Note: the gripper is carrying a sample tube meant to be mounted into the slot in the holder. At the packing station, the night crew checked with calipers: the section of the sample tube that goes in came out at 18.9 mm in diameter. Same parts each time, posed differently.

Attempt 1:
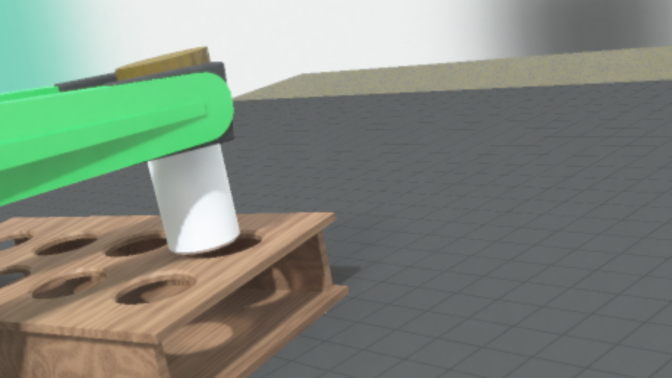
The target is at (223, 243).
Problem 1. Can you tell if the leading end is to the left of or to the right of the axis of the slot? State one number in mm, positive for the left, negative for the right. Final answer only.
+5
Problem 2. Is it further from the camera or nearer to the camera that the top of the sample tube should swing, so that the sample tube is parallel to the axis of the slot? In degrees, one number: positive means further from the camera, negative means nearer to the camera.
-2
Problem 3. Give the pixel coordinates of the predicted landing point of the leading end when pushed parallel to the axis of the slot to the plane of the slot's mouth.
(206, 250)

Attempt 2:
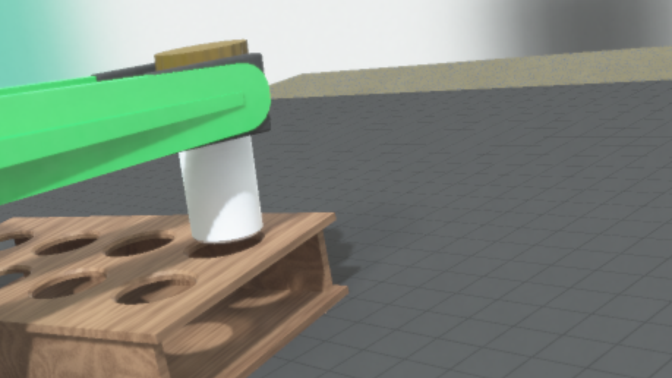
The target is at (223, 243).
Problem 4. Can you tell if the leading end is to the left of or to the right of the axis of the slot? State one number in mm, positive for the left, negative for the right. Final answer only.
-2
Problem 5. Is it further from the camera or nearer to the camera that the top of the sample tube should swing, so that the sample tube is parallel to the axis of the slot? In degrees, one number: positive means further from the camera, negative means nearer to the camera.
-1
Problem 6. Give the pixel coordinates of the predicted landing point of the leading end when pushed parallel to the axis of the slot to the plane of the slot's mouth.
(229, 241)

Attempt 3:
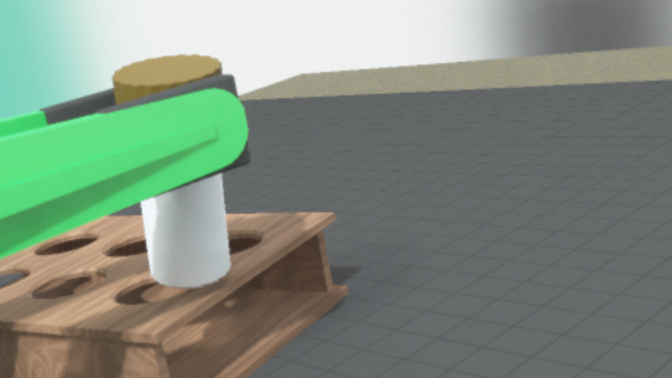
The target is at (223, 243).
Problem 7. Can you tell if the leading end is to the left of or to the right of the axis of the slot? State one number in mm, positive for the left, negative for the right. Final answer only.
+9
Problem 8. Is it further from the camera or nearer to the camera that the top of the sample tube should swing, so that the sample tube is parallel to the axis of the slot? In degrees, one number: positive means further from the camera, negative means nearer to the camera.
+9
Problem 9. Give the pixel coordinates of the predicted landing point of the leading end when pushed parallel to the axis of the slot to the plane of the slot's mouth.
(193, 283)

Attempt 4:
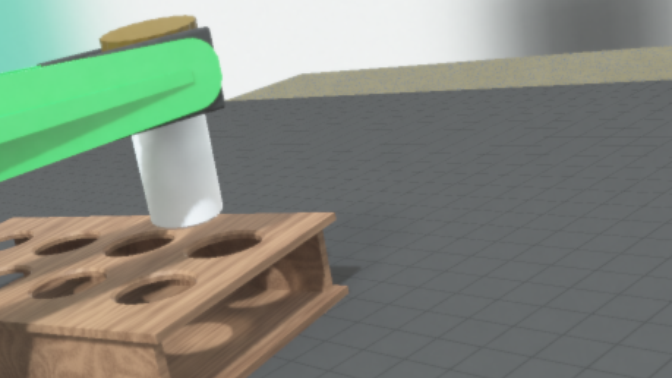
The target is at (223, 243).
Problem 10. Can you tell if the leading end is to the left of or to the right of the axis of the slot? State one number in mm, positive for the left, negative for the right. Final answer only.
+8
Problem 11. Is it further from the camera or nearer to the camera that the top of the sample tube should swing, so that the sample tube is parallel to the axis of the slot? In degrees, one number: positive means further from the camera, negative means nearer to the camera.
+6
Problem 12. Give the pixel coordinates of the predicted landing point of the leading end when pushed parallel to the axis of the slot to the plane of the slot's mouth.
(196, 253)

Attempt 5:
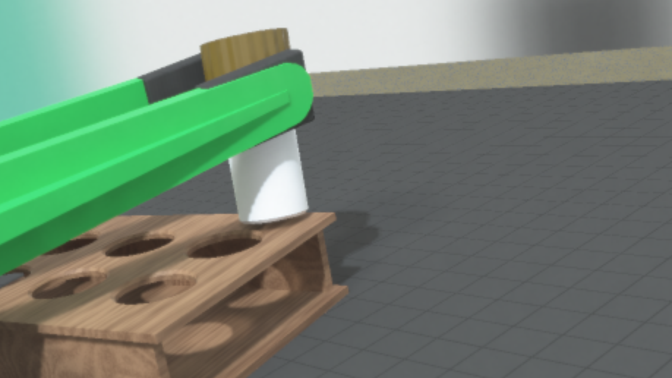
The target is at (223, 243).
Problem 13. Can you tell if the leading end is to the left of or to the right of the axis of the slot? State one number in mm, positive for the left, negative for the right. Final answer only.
-15
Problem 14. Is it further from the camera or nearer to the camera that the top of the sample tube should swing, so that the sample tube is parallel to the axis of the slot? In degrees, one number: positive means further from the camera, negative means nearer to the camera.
-9
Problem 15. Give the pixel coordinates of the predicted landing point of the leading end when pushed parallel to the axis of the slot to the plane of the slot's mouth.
(275, 222)
